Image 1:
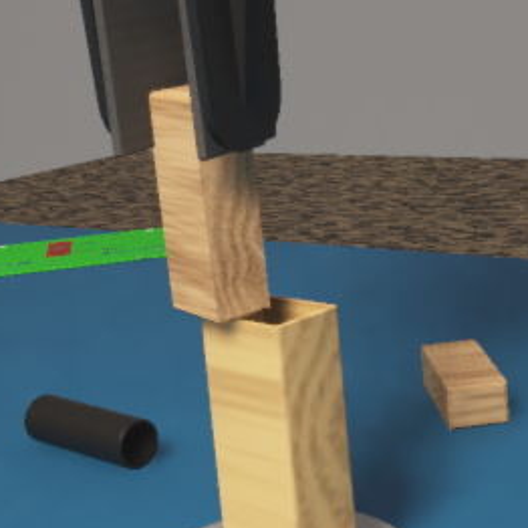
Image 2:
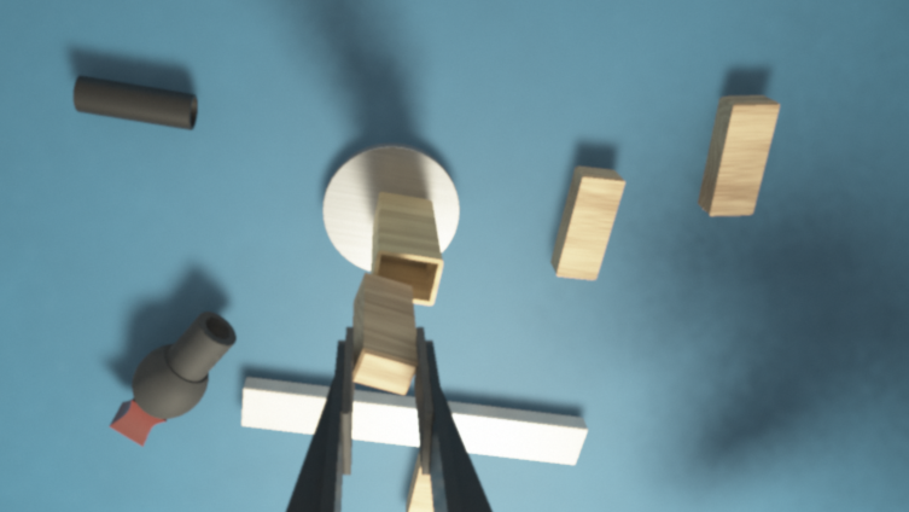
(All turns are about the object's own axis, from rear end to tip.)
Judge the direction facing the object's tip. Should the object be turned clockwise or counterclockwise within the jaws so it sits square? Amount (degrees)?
clockwise, 18.9 deg

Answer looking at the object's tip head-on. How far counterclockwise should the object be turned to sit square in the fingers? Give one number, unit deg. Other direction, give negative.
-18.9

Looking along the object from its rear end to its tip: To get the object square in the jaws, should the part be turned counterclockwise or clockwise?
counterclockwise

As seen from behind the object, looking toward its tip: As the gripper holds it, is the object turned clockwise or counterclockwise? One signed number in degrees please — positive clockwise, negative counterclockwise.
18.9
